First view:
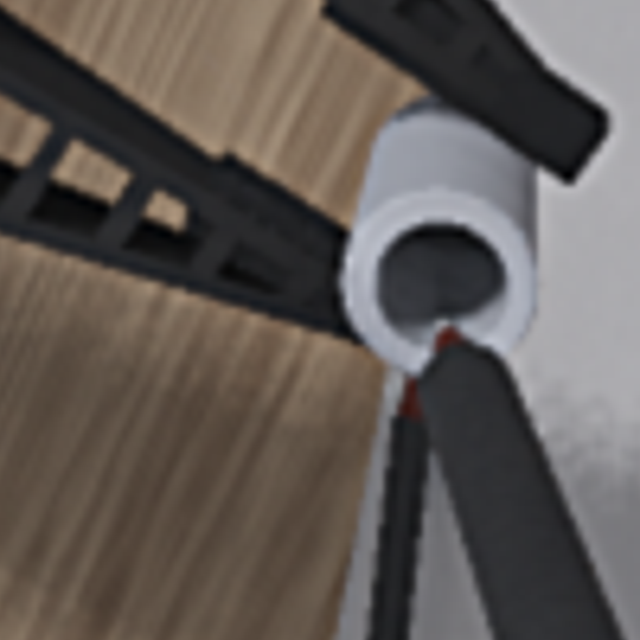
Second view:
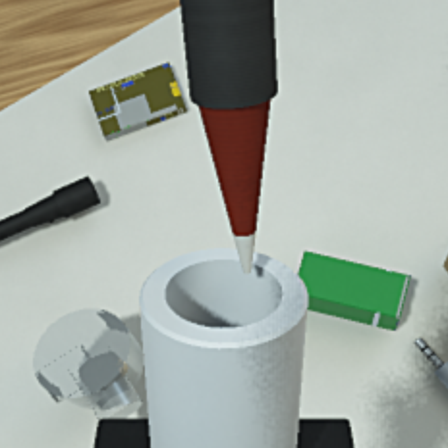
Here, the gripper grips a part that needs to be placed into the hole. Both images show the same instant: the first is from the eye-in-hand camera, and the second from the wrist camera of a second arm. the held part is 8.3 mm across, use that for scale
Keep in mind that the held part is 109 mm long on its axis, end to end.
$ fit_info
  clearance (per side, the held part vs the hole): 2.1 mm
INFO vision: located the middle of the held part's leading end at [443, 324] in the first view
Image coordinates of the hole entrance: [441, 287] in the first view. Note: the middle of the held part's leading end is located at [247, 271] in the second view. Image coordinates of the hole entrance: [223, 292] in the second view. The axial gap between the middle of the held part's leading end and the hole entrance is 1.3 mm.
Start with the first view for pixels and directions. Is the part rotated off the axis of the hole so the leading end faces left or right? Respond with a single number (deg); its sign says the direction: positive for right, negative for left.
-8
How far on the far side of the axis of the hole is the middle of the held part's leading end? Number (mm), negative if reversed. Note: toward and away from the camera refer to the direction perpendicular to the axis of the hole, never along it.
+3
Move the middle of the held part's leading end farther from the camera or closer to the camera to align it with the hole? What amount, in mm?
3 mm closer
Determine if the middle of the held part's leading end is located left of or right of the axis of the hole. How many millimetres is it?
1 mm right
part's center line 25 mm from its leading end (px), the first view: [474, 409]
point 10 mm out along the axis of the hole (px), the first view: [437, 318]
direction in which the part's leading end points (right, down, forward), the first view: [-0.23, -0.42, 0.88]
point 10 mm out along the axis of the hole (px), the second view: [223, 209]
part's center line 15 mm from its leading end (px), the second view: [236, 135]
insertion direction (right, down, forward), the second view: [0.00, 0.77, 0.64]
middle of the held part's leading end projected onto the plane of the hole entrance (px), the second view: [247, 281]
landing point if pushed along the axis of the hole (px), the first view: [443, 319]
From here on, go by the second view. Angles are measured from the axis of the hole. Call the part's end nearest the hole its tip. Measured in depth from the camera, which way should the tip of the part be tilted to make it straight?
Away from the camera
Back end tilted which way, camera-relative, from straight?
Away from the camera.
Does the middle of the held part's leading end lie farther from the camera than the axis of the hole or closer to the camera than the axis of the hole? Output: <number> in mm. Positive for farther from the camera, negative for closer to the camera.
+2
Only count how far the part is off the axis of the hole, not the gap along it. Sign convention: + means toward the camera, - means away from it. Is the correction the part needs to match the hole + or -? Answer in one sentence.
The correction is +.
